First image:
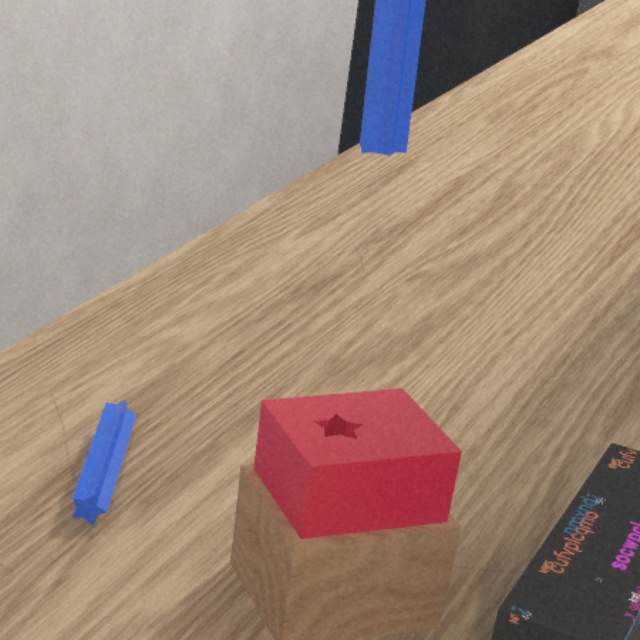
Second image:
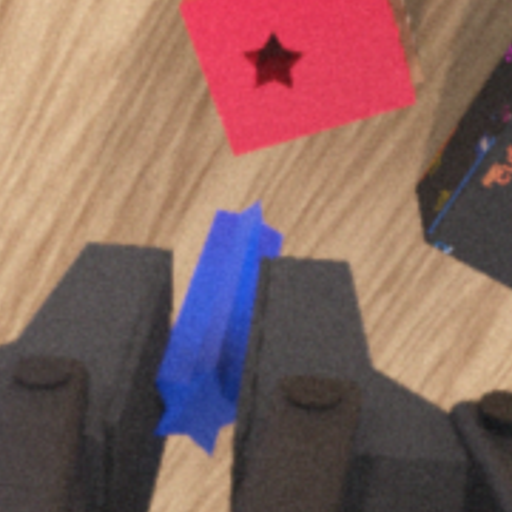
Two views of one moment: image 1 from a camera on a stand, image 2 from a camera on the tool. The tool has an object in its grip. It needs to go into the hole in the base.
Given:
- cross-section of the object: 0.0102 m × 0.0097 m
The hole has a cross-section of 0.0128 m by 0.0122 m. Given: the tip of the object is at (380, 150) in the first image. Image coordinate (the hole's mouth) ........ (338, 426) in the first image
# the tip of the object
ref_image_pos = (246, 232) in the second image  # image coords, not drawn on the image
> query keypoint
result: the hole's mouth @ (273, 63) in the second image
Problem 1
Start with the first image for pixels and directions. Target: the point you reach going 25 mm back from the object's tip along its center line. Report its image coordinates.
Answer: (395, 26)

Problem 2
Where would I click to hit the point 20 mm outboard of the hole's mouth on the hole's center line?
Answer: (350, 351)

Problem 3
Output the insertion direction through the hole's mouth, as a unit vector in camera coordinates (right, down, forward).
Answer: [-0.06, 0.85, 0.52]

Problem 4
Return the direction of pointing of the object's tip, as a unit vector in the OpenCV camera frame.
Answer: [-0.05, 0.91, 0.42]

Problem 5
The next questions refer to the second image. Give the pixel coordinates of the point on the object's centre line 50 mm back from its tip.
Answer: (205, 381)

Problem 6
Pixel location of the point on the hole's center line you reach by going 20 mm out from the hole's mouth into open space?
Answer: (268, 95)

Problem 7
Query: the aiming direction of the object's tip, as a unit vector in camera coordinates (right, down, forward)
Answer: [0.05, -0.33, 0.94]

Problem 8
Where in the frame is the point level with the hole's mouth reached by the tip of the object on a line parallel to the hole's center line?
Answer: (269, 86)

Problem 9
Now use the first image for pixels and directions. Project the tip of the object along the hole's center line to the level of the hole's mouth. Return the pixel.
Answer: (337, 436)

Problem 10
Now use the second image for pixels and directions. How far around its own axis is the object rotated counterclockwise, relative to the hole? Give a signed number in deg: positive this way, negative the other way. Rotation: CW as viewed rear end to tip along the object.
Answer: -21

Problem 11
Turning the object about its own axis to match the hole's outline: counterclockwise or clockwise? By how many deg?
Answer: counterclockwise, 21 deg

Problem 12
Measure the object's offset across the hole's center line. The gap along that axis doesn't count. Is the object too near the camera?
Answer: No

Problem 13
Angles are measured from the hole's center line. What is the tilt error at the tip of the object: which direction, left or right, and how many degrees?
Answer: Right, 2°

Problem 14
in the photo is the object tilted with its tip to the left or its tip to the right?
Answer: right

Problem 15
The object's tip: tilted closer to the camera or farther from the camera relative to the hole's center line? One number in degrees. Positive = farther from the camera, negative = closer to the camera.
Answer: +6

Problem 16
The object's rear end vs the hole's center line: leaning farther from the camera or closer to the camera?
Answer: closer
